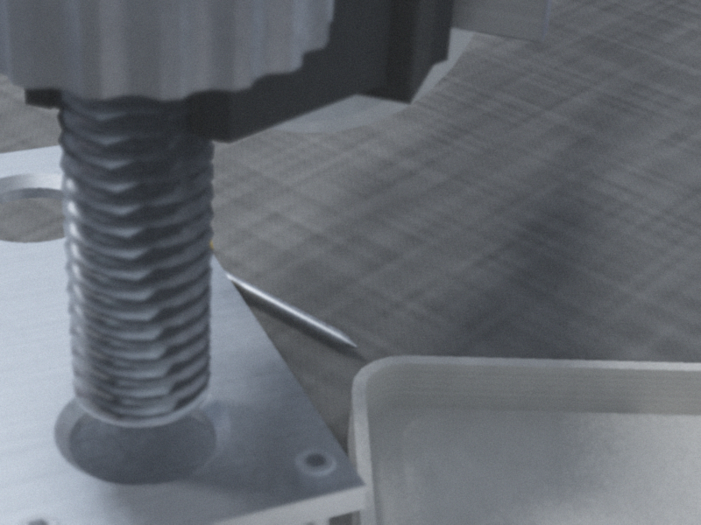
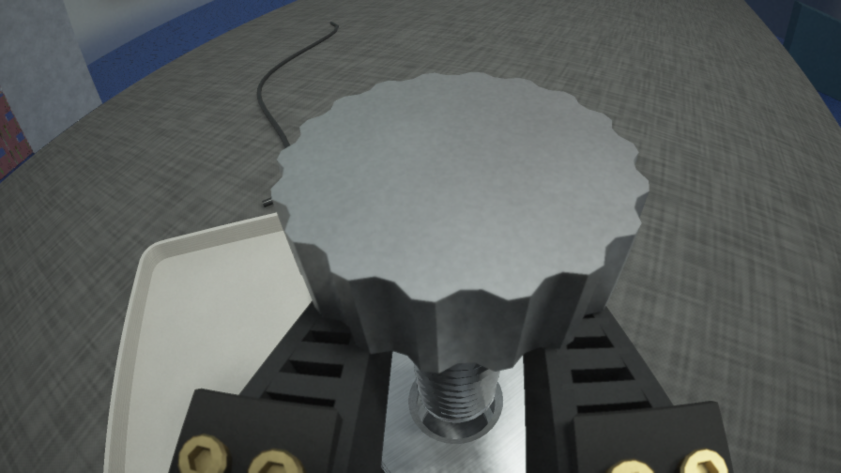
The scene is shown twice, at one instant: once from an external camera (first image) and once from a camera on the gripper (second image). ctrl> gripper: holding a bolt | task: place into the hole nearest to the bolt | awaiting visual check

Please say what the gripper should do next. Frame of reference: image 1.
It's lined up and straight, so guide it straight in.
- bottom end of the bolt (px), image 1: (142, 387)
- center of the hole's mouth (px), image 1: (142, 427)
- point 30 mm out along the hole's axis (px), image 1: (139, 252)
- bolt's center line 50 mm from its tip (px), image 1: (135, 65)
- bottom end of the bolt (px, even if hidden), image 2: (456, 388)
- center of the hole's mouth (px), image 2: (455, 399)
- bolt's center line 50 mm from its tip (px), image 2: (459, 256)
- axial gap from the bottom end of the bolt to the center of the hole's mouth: 7 mm
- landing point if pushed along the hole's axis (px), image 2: (455, 399)
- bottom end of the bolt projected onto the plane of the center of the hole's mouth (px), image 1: (142, 427)
